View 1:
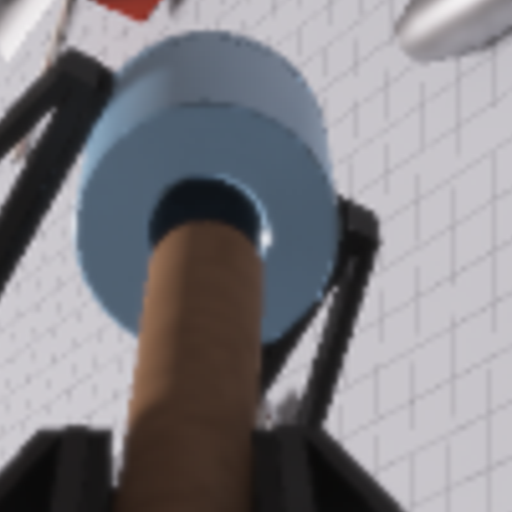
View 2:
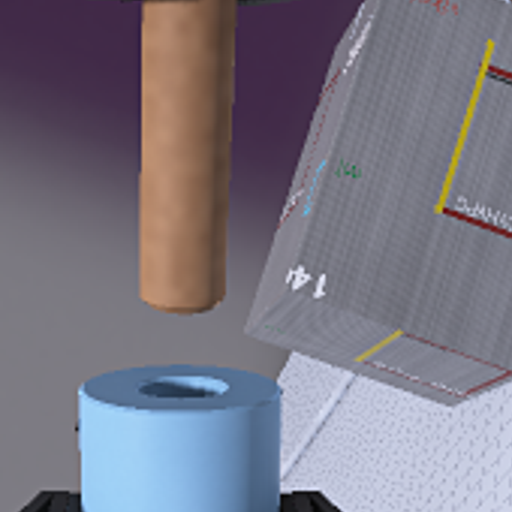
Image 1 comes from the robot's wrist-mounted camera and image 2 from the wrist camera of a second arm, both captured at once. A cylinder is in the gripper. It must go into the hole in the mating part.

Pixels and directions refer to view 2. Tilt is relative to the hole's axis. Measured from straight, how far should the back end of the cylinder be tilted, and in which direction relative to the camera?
6.6°, away from the camera
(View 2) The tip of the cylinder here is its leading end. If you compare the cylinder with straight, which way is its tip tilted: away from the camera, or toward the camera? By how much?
Away from the camera, 6.6 degrees
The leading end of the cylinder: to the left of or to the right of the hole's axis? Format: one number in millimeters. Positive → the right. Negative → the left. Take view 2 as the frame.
0.2
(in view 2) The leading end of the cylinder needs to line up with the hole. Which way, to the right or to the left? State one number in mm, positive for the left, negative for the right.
0.2
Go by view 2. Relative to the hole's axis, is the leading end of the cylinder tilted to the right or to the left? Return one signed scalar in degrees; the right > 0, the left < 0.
-1.4
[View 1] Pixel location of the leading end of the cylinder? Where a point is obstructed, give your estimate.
[207, 269]
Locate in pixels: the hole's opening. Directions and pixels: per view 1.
[205, 233]
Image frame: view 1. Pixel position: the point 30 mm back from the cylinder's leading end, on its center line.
[189, 444]
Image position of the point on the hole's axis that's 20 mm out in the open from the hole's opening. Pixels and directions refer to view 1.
[203, 311]
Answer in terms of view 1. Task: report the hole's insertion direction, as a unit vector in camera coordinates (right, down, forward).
[0.03, -0.42, 0.91]
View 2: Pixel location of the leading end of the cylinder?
[182, 304]
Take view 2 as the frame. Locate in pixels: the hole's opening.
[180, 386]
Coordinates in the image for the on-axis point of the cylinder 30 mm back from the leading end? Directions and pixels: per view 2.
[189, 23]
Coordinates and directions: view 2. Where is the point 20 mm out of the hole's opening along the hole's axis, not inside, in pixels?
[180, 210]
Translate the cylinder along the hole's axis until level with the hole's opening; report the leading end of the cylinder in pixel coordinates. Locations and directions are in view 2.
[182, 386]
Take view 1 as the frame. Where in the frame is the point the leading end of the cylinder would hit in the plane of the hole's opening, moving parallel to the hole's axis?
[207, 233]
